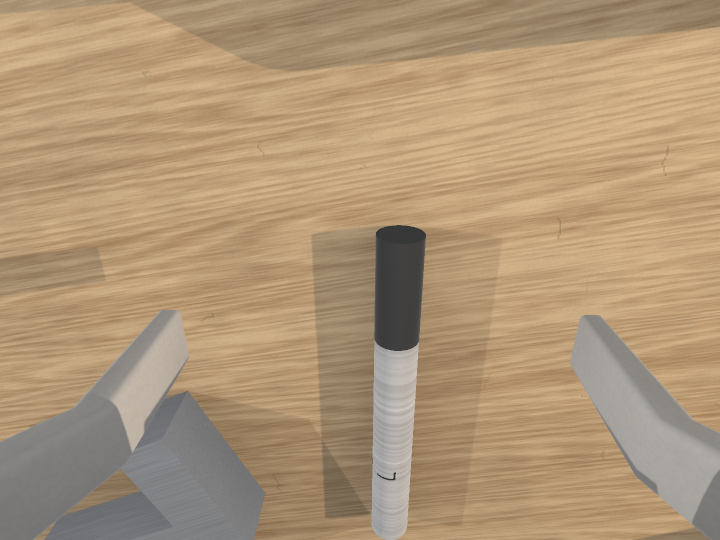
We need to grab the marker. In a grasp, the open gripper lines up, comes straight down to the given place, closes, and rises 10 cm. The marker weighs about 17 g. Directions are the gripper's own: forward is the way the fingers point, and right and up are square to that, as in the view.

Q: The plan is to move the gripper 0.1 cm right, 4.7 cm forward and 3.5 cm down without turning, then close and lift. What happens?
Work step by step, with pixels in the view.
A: Open fingertips: [257, 344] and [501, 348]
Their height above the table: 2.9 cm
Way in: clear.
Between the pads: nothing. They close 1.3 cm short of it.
Answer: The fingers miss it, and close on air.
